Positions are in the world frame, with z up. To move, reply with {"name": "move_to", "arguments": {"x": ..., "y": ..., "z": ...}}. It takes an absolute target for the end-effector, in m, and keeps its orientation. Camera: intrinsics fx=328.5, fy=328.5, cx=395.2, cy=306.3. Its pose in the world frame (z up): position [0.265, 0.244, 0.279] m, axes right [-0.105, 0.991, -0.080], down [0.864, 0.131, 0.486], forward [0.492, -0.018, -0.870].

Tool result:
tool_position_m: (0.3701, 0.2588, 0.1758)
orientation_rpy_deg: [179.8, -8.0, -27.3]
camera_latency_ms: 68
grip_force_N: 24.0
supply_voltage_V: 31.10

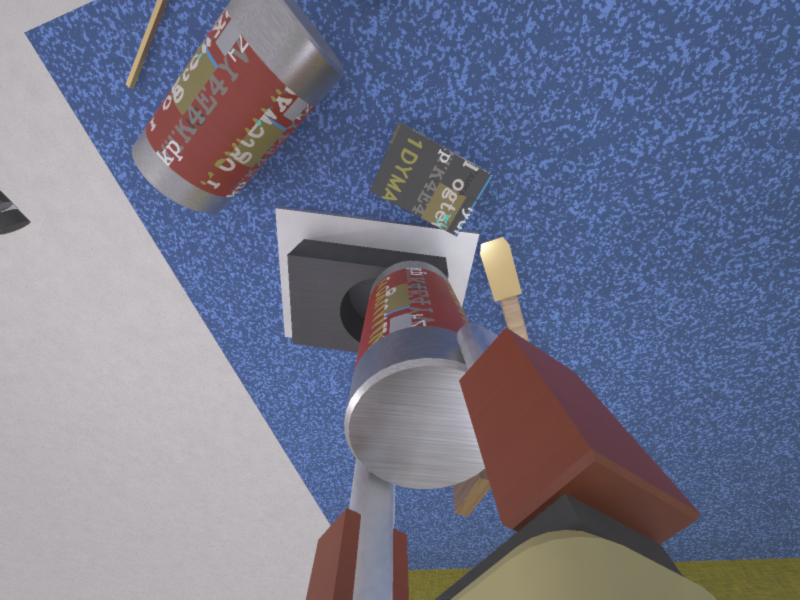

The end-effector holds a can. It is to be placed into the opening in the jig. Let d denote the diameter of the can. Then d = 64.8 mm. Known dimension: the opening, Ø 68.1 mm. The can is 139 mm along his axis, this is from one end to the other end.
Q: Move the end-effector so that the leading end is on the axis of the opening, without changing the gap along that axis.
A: {"name": "move_to", "arguments": {"x": 0.3915, "y": 0.2354, "z": 0.1758}}
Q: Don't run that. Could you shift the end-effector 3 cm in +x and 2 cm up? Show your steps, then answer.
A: Now at (0.3701, 0.2588, 0.1758)
Move by (0.0300, 0.0000, 0.0200)
x: 0.3701 + 0.0300 = 0.4001
y: 0.2588 + 0.0000 = 0.2588
z: 0.1758 + 0.0200 = 0.1958
So: {"name": "move_to", "arguments": {"x": 0.4001, "y": 0.2588, "z": 0.1958}}
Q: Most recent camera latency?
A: 68 ms
